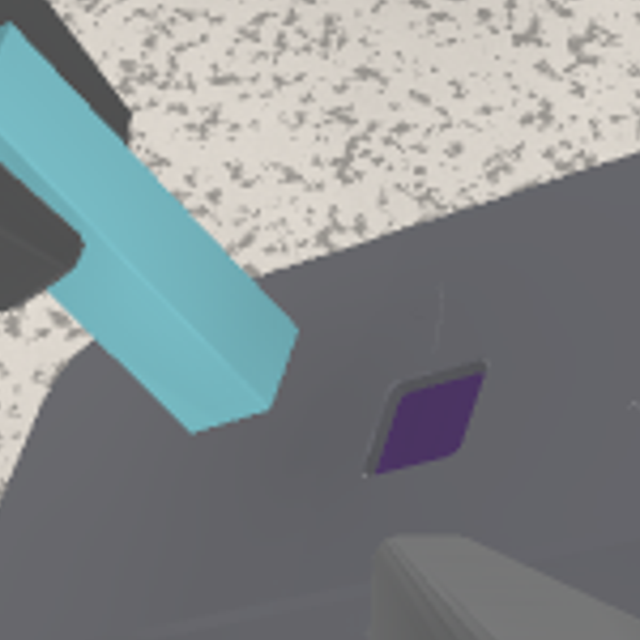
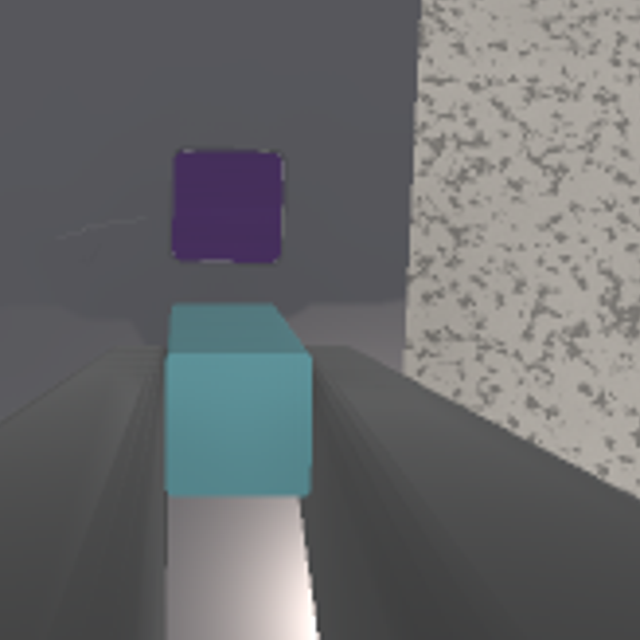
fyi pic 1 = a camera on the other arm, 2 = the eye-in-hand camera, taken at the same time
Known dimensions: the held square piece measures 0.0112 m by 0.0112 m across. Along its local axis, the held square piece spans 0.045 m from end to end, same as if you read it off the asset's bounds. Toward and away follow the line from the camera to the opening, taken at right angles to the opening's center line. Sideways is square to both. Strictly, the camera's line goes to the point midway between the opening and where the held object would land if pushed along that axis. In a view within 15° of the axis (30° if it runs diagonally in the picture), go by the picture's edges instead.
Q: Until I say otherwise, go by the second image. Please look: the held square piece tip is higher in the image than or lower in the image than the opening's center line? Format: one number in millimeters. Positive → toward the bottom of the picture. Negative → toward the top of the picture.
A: 15.5

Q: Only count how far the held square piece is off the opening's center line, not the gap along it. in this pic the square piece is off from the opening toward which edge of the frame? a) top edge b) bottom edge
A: b

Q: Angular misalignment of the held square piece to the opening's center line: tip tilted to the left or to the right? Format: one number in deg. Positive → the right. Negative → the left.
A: 0

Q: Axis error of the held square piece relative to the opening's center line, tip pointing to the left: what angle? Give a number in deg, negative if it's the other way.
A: 0

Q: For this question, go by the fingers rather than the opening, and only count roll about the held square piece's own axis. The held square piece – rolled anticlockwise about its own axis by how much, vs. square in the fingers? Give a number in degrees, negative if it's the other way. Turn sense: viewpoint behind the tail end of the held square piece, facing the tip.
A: 0
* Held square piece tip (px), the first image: (243, 380)
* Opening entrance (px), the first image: (423, 416)
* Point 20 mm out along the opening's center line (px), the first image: (303, 289)
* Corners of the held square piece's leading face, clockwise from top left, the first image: (218, 352), (300, 326), (270, 409), (187, 434)
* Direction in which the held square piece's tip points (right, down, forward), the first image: [0.64, 0.57, 0.51]
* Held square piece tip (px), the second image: (223, 357)
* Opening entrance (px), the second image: (228, 207)
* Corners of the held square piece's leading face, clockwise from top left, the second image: (171, 304), (276, 304), (275, 409), (171, 409)
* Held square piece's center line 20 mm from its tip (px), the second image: (229, 382)
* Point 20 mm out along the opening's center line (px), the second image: (235, 211)
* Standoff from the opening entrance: 10.7 mm
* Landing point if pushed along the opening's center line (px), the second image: (220, 345)
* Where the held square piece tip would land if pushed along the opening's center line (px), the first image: (306, 444)

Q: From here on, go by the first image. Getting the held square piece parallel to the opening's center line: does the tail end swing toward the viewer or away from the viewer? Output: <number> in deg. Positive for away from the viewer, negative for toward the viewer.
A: 0
